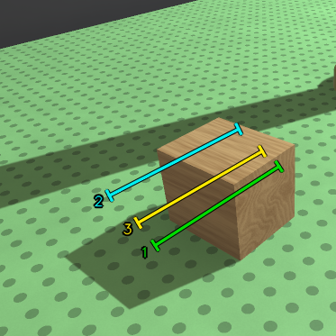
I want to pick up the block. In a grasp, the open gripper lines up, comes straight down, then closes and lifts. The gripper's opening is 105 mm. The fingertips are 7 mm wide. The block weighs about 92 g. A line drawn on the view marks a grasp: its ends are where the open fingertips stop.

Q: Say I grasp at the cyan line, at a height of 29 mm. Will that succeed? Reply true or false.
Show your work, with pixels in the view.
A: Open fingertips: [109, 195] and [238, 129]
Way in: clear.
Between the pads: nothing. They close 7 mm to the side of it.
Answer: false
